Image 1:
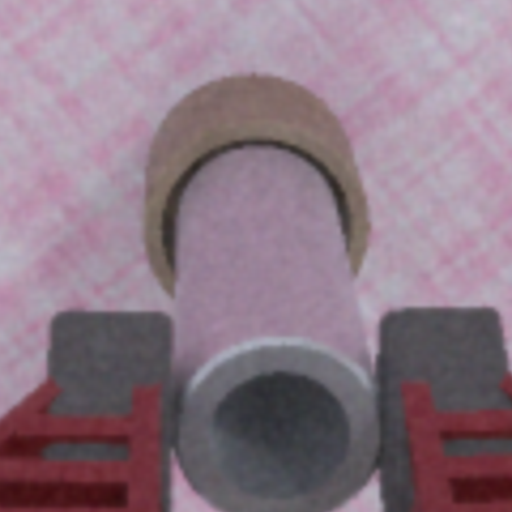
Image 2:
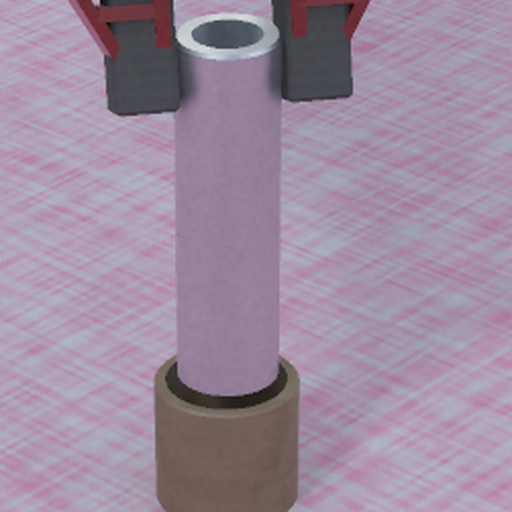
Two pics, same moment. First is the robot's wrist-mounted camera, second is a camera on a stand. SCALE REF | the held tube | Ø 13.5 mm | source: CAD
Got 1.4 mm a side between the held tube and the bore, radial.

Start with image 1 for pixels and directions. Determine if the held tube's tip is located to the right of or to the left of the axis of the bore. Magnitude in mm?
0.1 mm right

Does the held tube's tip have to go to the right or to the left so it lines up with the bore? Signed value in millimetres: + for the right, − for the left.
-0.1

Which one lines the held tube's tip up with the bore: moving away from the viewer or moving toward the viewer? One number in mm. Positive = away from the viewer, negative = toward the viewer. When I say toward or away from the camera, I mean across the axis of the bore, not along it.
+1.2

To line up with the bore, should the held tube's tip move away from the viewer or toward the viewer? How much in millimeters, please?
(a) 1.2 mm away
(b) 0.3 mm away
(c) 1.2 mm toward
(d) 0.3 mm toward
a

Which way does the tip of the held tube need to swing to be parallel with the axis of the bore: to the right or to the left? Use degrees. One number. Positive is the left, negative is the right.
+0.2

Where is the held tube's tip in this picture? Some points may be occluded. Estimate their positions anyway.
(257, 222)

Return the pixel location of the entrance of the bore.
(256, 229)

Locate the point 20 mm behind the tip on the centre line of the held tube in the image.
(265, 298)

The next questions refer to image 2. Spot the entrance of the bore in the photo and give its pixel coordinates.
(226, 378)

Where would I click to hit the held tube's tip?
(227, 370)

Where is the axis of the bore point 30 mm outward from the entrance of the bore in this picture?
(225, 175)

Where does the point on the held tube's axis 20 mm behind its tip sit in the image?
(227, 235)

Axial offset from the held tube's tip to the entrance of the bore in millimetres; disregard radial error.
1.9 mm

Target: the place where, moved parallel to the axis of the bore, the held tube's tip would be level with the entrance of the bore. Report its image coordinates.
(227, 382)

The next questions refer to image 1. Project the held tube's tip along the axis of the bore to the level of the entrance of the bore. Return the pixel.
(256, 216)
